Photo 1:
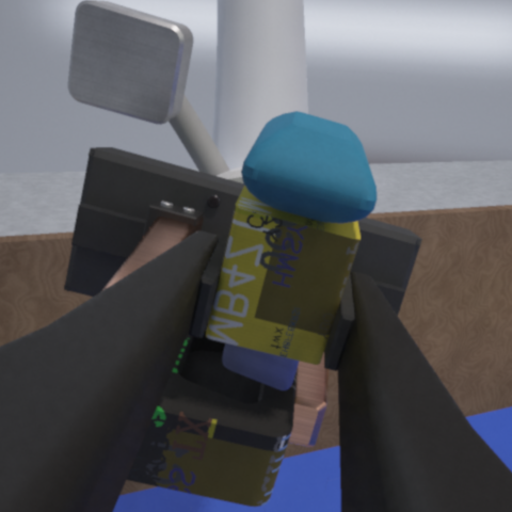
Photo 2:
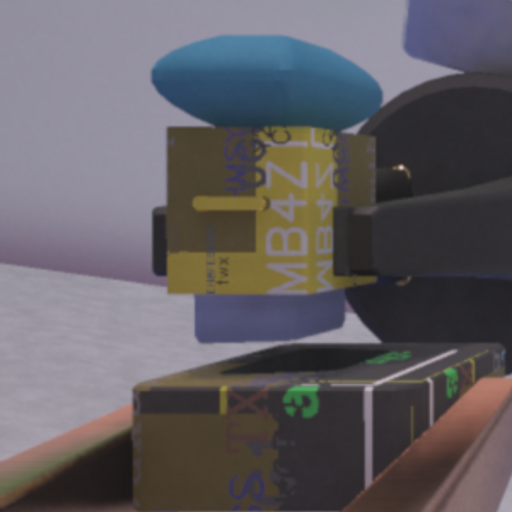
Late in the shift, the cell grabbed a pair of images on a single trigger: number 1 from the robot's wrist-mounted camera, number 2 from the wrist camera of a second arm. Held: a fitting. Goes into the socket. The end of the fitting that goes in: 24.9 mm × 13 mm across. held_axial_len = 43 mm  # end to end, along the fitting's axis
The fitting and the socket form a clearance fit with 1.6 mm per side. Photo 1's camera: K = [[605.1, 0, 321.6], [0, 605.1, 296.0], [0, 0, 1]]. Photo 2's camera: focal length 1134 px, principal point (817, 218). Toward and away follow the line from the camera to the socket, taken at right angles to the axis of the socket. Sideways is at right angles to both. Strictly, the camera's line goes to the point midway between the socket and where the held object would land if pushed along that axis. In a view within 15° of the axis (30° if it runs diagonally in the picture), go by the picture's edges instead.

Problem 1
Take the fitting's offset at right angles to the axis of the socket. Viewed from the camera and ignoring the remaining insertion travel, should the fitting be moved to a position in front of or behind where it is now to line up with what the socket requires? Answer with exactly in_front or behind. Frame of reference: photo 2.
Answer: in_front
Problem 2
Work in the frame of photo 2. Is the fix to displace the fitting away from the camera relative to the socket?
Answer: No
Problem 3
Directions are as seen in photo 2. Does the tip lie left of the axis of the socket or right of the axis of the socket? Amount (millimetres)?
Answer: left, 4.8 mm
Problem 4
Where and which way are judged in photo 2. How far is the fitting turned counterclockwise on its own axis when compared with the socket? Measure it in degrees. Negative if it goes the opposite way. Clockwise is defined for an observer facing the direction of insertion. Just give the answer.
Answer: 0
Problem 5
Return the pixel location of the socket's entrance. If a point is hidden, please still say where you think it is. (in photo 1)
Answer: (227, 355)
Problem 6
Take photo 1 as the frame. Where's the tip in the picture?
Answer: (260, 350)
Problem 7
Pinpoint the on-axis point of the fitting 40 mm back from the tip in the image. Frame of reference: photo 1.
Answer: (316, 144)
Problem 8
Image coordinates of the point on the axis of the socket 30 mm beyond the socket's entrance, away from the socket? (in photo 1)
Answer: (263, 211)
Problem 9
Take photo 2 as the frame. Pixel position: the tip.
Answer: (279, 333)
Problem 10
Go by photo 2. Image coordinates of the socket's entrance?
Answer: (314, 360)
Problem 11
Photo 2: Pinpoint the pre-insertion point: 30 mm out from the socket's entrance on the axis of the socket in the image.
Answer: (313, 157)
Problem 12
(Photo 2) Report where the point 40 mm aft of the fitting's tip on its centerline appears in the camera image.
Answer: (277, 65)
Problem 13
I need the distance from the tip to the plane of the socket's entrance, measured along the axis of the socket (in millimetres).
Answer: 3.8 mm
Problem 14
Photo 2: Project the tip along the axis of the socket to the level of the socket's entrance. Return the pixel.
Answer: (279, 358)
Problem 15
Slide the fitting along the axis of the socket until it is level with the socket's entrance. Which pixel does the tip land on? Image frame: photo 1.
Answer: (255, 366)
